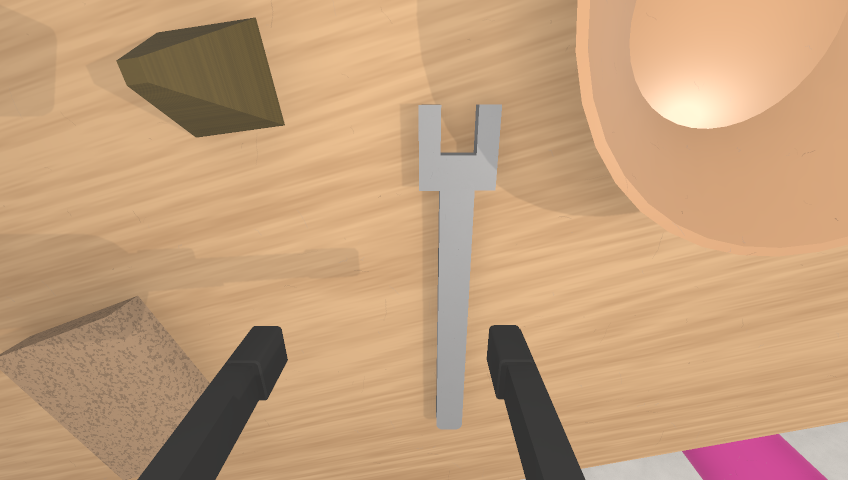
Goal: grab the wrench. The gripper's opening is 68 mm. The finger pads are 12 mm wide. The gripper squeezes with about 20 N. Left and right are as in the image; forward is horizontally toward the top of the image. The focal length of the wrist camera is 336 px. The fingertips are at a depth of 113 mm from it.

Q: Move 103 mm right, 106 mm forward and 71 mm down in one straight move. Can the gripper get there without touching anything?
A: No
